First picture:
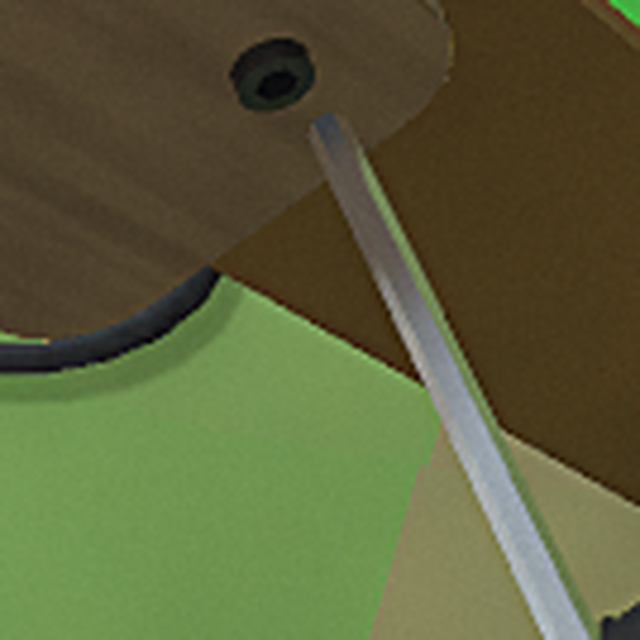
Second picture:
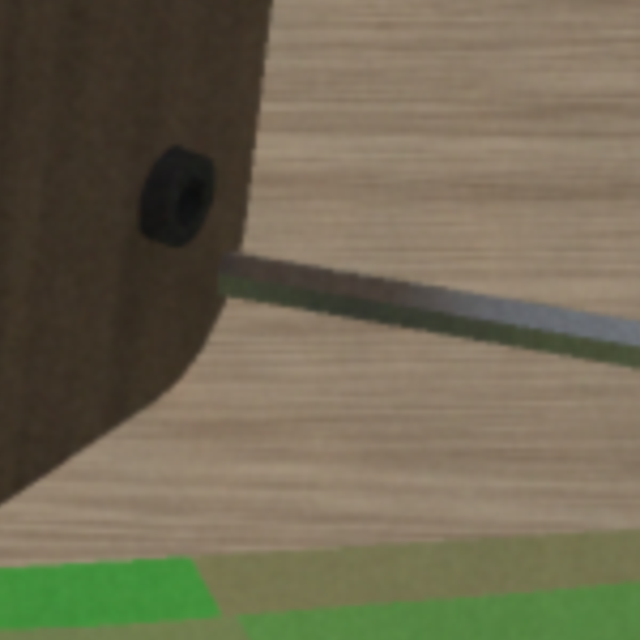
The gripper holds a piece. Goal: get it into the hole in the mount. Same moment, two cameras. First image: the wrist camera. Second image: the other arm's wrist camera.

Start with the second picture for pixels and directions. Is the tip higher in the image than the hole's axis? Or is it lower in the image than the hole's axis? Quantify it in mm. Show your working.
Tip at [223, 272], hole at [190, 201]
Gap along the axis ≈ 2.4 mm
Pushed straight in, it lands at [189, 260]
Its miss has a component of 55.7 px toward the bottom of the picture
Scale that way ≈ 16.88 px/mm
Offset = 55.7 / 16.88 = 3.3 mm
Answer: lower, 3.3 mm

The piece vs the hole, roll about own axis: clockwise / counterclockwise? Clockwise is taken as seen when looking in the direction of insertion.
counterclockwise

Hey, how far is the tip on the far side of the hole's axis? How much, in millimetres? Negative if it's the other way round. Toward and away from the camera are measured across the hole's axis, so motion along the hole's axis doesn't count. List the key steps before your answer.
The second picture: tip at [223, 272], hole at [190, 201]
The first picture: tip at [326, 126], hole at [276, 85]
Let g be the gap along the axis, d the offset away from the second picture's camera, and s the offset downward in the second picture
s ≈ 3.3 mm
In the second picture it looks 3.3 mm out along the axis: 0.9 g + 0.43 d = 3.3
In the first picture it looks 2.2 mm across the axis (right is positive): 1.0 d - 0.1 s = 2.2
Solving: g = 2.5 mm, d = 2.5 mm
Answer: 2.5
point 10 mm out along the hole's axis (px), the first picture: [319, 193]
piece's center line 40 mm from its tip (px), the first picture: [531, 551]
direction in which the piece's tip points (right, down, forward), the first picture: [-0.35, -0.58, 0.73]
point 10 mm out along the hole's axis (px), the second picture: [338, 253]
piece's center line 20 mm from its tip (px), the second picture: [546, 328]
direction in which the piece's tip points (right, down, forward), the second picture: [-0.85, -0.15, 0.50]
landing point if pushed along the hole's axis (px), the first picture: [316, 101]

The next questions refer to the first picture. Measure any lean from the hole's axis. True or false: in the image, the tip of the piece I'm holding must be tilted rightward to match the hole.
True

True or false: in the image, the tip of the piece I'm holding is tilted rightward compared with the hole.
False

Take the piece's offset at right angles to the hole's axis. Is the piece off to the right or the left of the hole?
It's off to the right.

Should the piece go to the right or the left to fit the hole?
It should go to the left.
